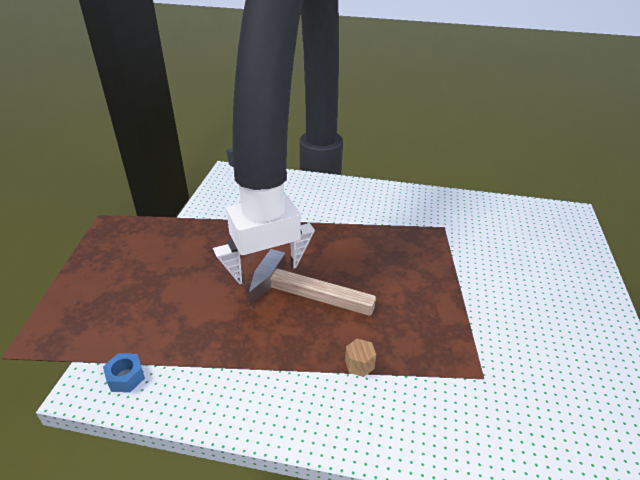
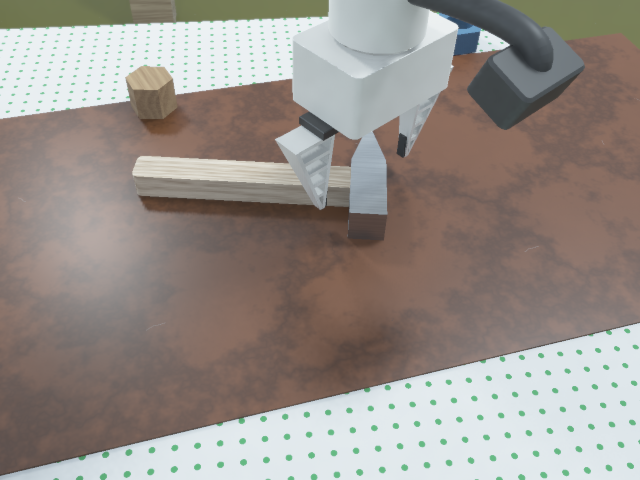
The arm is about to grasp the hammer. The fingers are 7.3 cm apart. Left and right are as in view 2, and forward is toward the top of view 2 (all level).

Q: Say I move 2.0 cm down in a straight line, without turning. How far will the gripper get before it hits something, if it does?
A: About 1.6 cm
